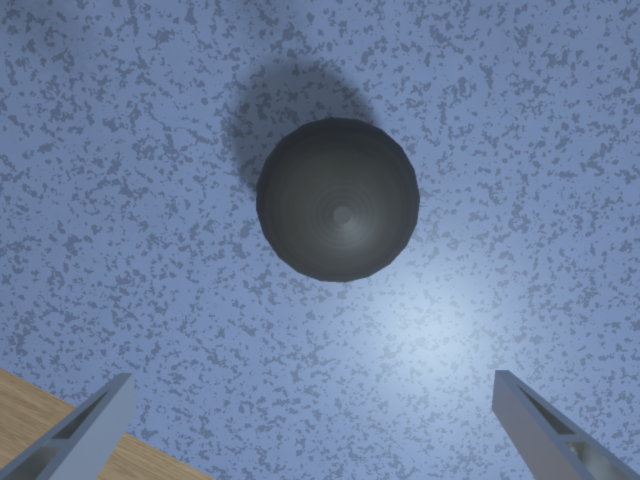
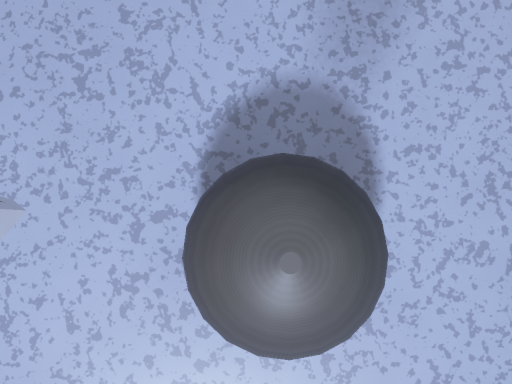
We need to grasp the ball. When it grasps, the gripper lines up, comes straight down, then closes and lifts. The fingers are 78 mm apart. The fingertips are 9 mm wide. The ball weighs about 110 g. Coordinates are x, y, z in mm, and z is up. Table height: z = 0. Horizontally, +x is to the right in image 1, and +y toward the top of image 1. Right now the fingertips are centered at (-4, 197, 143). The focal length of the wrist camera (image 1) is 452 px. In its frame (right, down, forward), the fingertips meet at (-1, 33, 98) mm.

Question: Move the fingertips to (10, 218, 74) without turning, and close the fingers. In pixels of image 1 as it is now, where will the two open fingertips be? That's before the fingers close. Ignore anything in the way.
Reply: (244, 231) and (464, 230)

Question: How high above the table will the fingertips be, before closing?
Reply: 74 mm

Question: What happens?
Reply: The fingers miss it, and close on air.

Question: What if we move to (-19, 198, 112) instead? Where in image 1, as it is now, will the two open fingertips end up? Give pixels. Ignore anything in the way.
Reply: (124, 330) and (401, 329)

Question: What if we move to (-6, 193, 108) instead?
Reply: (177, 337) and (442, 335)

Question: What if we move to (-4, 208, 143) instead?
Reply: (130, 346) and (497, 343)

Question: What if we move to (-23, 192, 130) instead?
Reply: (81, 381) and (397, 379)

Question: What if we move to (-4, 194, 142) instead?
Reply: (137, 403) and (490, 400)

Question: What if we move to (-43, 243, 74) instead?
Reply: (86, 158) and (315, 158)

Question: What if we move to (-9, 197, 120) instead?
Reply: (150, 344) and (442, 342)
